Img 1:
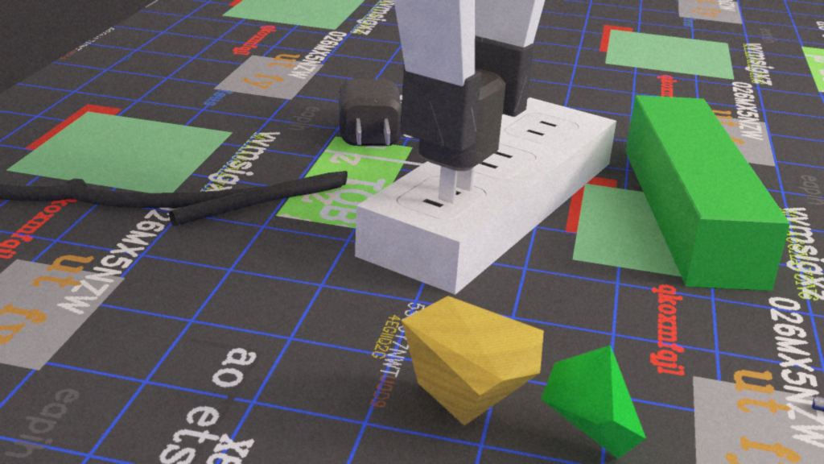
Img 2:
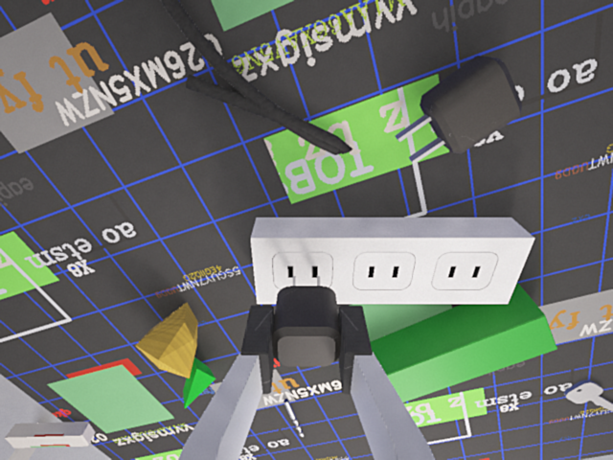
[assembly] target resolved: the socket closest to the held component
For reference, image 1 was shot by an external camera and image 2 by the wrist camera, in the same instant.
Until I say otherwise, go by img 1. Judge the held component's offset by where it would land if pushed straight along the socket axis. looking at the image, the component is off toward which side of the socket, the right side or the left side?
the right side
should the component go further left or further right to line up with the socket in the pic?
further left
